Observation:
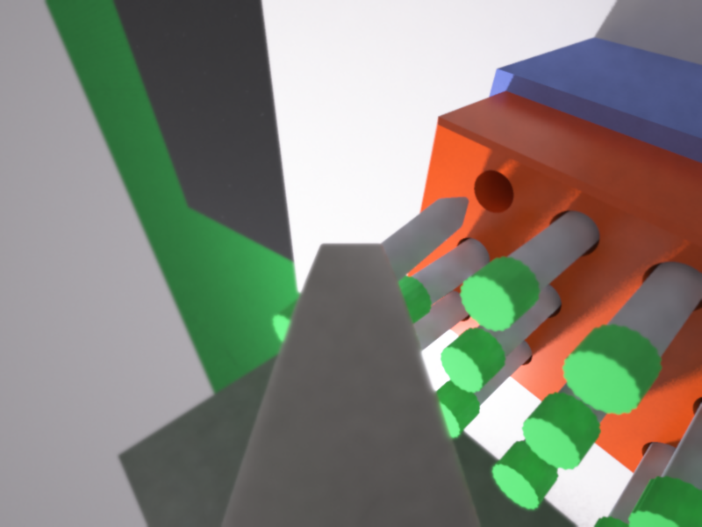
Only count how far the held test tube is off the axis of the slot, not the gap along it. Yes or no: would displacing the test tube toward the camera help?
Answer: Yes
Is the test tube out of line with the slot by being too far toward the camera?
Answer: No
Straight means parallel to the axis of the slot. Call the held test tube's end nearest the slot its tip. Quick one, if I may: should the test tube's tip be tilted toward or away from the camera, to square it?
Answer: Toward
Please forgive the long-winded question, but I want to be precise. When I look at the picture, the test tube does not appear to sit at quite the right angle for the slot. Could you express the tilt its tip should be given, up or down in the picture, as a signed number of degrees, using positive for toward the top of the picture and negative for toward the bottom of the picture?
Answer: -7°
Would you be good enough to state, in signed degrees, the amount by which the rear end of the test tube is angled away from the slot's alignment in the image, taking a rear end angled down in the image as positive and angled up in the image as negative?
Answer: +7°
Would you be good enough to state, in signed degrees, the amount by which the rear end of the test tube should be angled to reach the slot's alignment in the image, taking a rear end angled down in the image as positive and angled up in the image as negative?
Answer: -7°
